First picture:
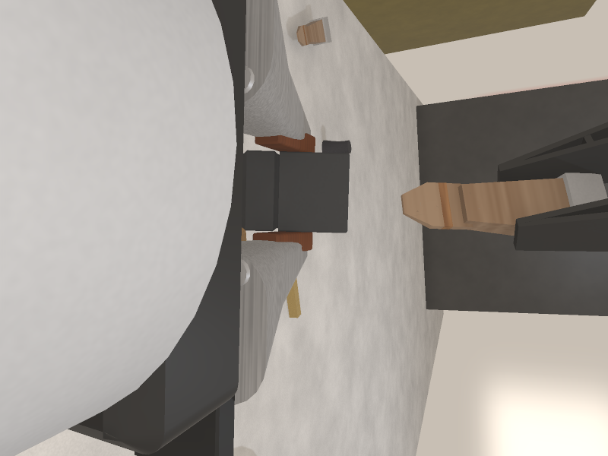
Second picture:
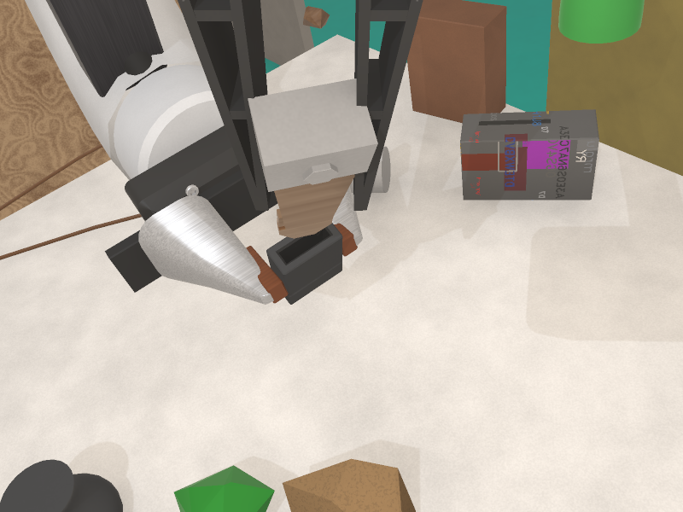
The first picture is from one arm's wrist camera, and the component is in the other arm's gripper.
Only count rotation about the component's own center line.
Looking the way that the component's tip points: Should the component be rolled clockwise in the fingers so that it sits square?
yes
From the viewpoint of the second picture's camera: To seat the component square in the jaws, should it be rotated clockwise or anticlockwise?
clockwise
